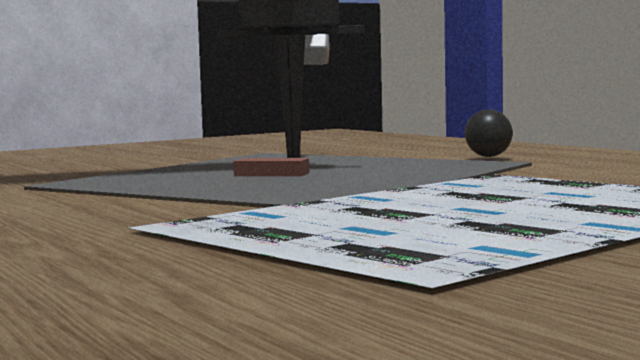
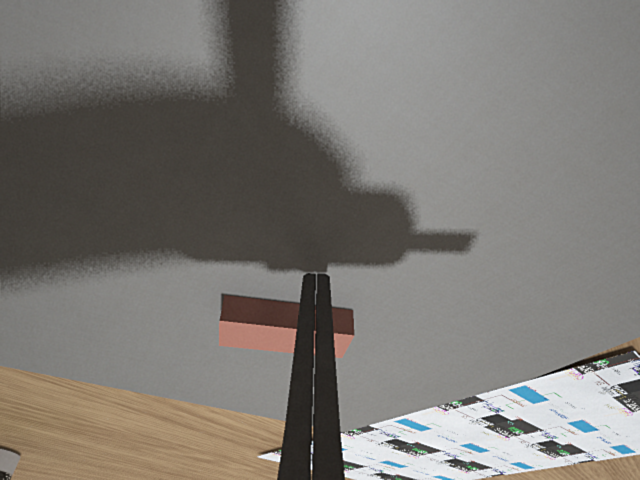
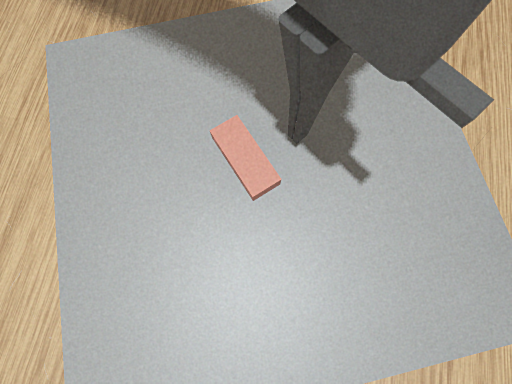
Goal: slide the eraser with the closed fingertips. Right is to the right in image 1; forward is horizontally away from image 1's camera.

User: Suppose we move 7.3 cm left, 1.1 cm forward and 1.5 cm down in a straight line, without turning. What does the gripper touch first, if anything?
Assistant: The table
